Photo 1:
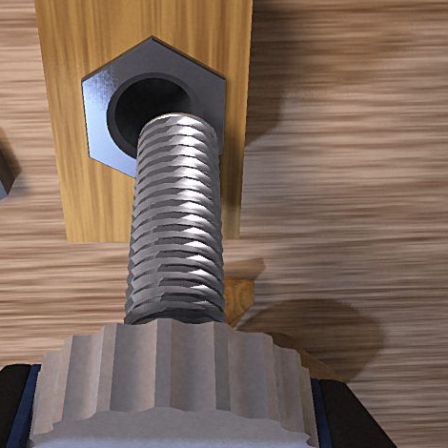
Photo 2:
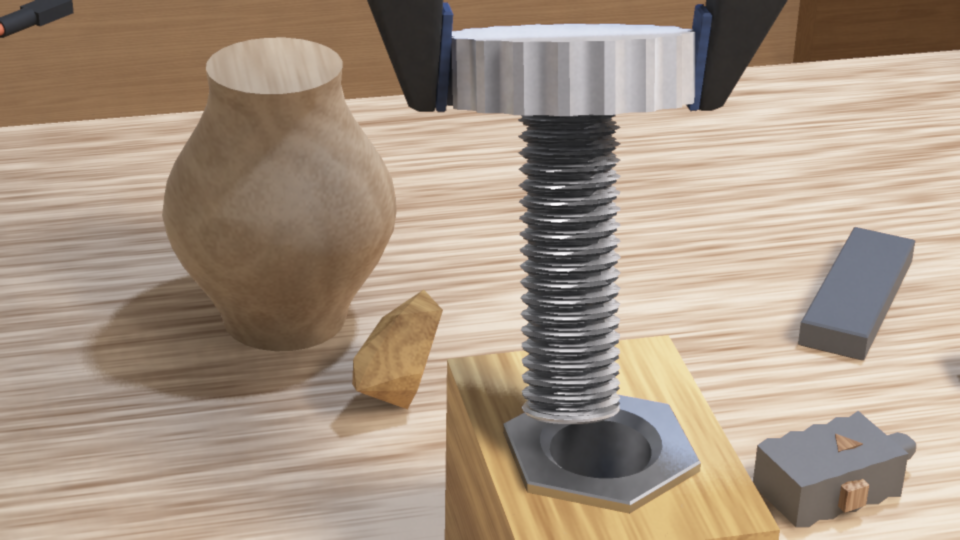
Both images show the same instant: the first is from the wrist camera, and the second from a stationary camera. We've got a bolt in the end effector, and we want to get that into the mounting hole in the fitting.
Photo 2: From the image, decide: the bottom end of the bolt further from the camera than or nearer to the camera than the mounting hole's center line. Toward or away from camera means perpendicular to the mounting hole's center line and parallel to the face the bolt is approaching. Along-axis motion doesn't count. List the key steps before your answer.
Photo 2: tip at [571, 411], mounting hole at [601, 441]
Photo 1: tip at [177, 141], mounting hole at [154, 119]
Let g be the gap along the axis, d the offset away from photo 2's camera, and s the offset to the right in photo 2
s ≈ -6.3 mm
In photo 2 it looks 5.5 mm out along the axis: 0.81 g + 0.59 d + 0.01 s = 5.5
In photo 1 it looks 4.9 mm out along the axis: 0.39 g + 0.89 d - 0.23 s = 4.9
Solving: g = 5.9 mm, d = 1.3 mm
=> further
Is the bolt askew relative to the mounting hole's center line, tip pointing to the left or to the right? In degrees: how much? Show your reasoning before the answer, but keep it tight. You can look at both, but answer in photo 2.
Tip at [571, 411]
50 mm back along its center line: [569, 161]
If it were straight, that would be at [583, 189]
The difference has a component of 16.7 px to the left
At about 5.3 px/mm, that's 16.7 / 5.3 = 3.2 mm
Its back end leans asin(3.2 / 50) = 4° that way, so its tip points to the right
=> right, 4°
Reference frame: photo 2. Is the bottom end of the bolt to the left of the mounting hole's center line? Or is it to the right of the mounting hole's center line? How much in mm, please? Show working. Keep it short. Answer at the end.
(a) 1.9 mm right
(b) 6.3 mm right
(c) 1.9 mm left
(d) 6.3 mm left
Tip at [571, 411], mounting hole at [601, 441]
Gap along the axis ≈ 5.8 mm
Pushed straight in, it lands at [569, 435]
Its miss has a component of 31.7 px to the left
Scale that way ≈ 5.01 px/mm
Offset = 31.7 / 5.01 = 6.3 mm
=> d
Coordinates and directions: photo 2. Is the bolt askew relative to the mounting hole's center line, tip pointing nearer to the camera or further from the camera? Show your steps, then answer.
If it were straight, the bolt would be seen about 55° from end-on
It's seen about 74° from end-on
Its back end leans 74 - 55 = 19° further from the camera, so its tip points nearer to the camera
=> nearer
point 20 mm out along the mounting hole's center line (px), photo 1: [154, 155]
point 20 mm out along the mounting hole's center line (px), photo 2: [606, 357]
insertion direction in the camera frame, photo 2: [-0.02, 0.86, 0.51]
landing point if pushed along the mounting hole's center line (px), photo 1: [177, 131]
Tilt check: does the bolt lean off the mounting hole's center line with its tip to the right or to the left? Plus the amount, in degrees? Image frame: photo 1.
right, 2°
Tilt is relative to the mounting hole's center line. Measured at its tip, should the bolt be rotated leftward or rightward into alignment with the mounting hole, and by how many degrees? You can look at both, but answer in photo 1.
Leftward, 2°
